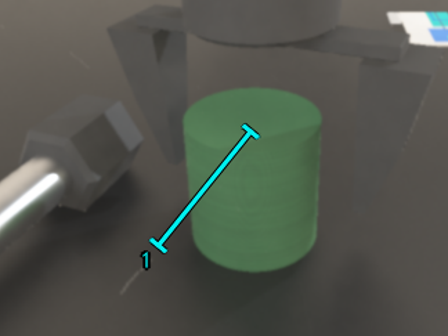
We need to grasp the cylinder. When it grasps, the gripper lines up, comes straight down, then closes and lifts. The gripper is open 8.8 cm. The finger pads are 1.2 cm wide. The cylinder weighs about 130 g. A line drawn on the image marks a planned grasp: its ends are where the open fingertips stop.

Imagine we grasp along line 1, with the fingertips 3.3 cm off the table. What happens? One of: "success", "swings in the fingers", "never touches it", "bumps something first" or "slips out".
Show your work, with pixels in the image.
Open fingertips: [158, 245] and [250, 131]
Way in: clear.
The fingers overlap it by 2.4 cm from their tips.
Width at the pads: 5.4 cm
Once gripped, the pads press on it about 10° from head-on.
Weight: about 130 g
Center of mass: [252, 175], 1.2 cm horizontally from the middle of where it's gripped
The pads can hold that.
Answer: success
